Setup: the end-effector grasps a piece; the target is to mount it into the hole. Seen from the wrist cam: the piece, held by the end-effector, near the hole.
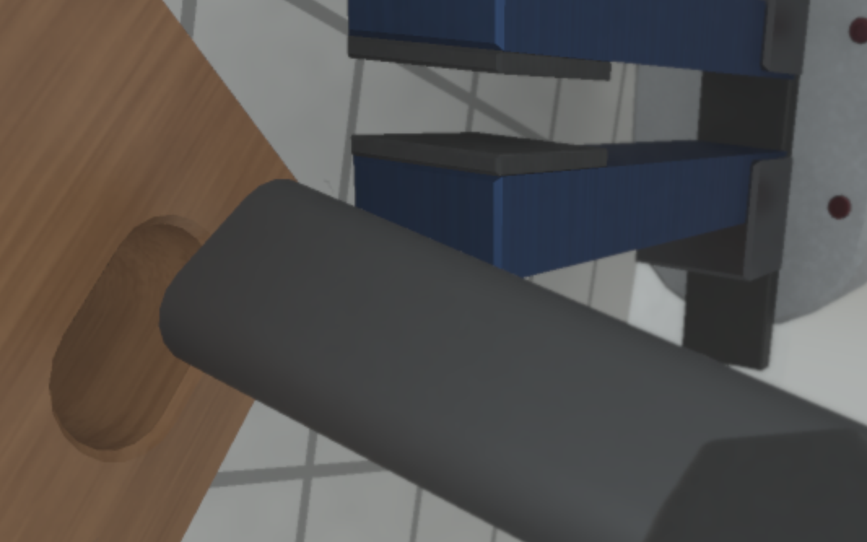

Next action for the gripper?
Swing the piece's back end 13 degrees toward the top of the picture and 7 degrees further from the camera, pivoting on its tip. Move the piece 8.3 mm toward the bottom of the picture and 1.7 mm nearer to the camera. Then push it straight in.

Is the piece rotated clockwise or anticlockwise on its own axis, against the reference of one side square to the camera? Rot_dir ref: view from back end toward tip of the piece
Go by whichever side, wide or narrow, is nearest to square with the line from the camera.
Clockwise
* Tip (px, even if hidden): x=237, y=268
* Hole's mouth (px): x=149, y=338
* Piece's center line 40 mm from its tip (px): x=559, y=422
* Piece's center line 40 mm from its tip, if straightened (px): x=609, y=328
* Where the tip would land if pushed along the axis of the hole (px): x=173, y=258
